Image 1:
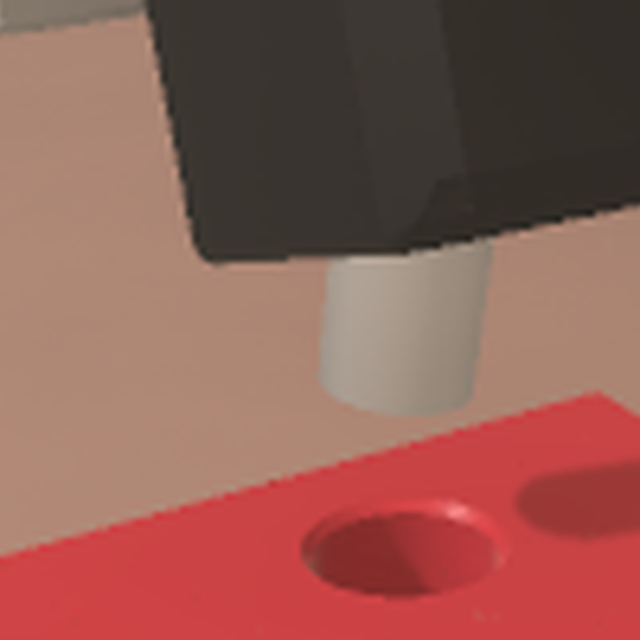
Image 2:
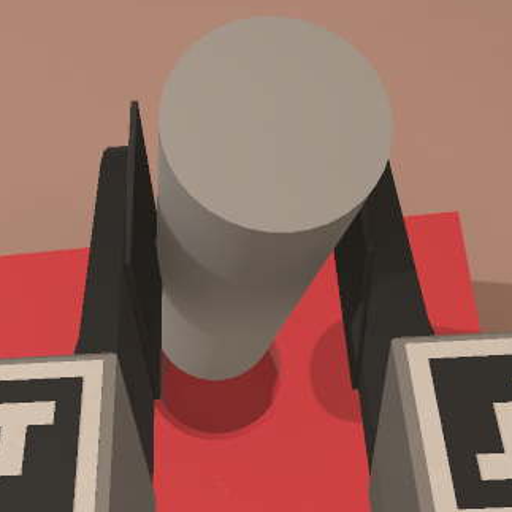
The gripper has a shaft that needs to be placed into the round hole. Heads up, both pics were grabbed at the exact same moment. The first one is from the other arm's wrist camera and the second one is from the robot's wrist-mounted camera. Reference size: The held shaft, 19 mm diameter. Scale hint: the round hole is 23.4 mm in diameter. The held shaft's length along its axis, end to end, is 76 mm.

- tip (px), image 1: (396, 382)
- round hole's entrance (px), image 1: (404, 545)
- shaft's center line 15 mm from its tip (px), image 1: (409, 265)
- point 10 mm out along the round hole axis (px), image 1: (403, 473)
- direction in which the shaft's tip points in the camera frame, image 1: [-0.12, 0.85, 0.51]
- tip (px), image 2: (214, 320)
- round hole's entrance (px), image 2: (217, 366)
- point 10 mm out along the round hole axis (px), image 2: (214, 353)
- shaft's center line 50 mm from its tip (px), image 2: (244, 222)
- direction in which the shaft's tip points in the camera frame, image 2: [-0.05, 0.28, 0.96]
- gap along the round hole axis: 2.1 cm
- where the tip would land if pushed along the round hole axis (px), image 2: (220, 351)
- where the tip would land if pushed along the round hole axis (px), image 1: (400, 535)
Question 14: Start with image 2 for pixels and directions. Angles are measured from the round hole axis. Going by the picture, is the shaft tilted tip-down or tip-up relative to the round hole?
tip-up
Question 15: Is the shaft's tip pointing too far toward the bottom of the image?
No
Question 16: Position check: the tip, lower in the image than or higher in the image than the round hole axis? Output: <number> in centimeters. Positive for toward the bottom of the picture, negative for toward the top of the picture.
-0.3
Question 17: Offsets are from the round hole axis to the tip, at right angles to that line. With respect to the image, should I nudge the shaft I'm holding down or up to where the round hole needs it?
down
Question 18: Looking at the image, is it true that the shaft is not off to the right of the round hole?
No
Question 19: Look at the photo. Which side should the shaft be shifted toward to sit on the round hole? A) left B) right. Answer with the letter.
A
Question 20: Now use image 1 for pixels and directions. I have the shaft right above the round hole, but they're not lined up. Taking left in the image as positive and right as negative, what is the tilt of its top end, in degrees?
-8°
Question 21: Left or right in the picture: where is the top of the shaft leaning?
Right
